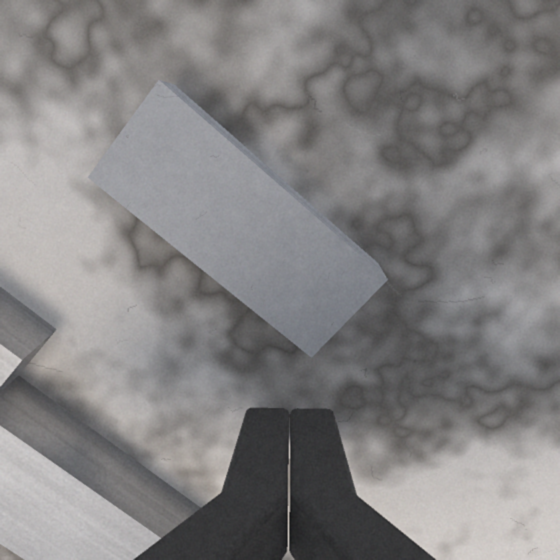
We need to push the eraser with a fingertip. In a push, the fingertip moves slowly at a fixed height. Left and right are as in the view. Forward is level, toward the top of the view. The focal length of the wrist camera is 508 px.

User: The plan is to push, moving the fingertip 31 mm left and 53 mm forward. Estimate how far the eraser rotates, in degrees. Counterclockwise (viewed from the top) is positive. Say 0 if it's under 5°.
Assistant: -8
